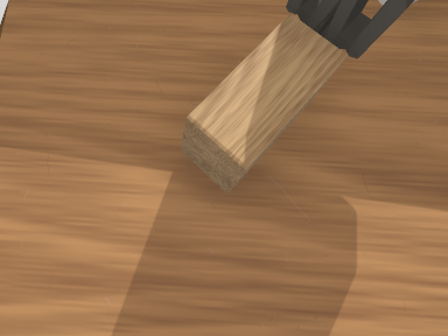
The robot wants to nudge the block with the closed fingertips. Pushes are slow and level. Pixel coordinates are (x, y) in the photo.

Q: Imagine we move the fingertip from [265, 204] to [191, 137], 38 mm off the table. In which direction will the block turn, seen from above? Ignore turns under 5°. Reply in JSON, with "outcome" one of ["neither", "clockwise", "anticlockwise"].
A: {"outcome": "clockwise"}
